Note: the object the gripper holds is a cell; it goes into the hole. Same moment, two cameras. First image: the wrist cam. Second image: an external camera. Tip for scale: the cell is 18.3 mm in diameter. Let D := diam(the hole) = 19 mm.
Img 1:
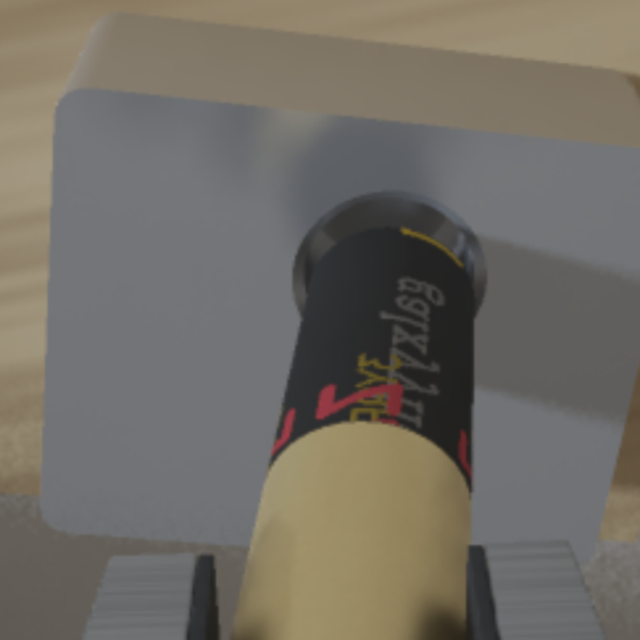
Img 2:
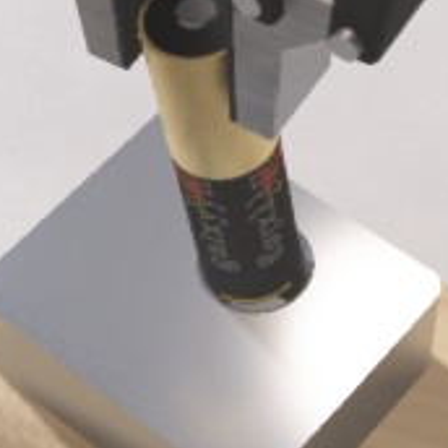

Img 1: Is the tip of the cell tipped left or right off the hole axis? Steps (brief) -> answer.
Tip at x=391, y=299
50 mm back along its center line: x=354, y=614
If it were straight, that would be at x=420, y=598
The difference has a component of 67.9 px left
At about 12.73 px/mm, that's 67.9 / 12.73 = 5.3 mm
Its rear end leans asin(5.3 / 50) = 6° that way, so its tip points right
Answer: Right
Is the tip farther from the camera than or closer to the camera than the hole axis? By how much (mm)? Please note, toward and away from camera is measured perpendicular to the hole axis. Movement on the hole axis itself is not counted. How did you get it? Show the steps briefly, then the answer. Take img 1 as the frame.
Img 1: tip at x=391, y=299, hole at x=389, y=280
Img 2: tip at x=251, y=262, hole at x=255, y=263
Let g be the gap along the axis, d the offset away from img 1's camera, and s the offset to the right in img 1
s ≈ -0.1 mm
In img 1 it looks 2.1 mm out along the axis: 0.46 g + 0.89 d = 2.1
In img 2 it looks 0.1 mm out along the axis: 0.55 g - 0.73 d - 0.4 s = 0.1
Solving: g = 1.9 mm, d = 1.4 mm
Answer: Farther, 1.4 mm
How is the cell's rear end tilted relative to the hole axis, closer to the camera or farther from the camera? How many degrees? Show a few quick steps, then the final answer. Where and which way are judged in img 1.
If it were straight, the cell would be seen about 28° from end-on
It's seen about 30° from end-on
Its rear end leans 30 - 28 = 2° farther from the camera, so its tip points closer to the camera
Answer: Farther, 2 deg
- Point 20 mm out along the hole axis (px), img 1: x=399, y=374
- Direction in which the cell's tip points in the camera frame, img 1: [0.05, -0.46, 0.89]
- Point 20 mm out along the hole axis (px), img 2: x=253, y=199
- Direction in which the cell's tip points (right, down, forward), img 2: [0.09, 0.57, 0.82]
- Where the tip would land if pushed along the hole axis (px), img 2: x=252, y=268
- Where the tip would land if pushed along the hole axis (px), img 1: x=390, y=291
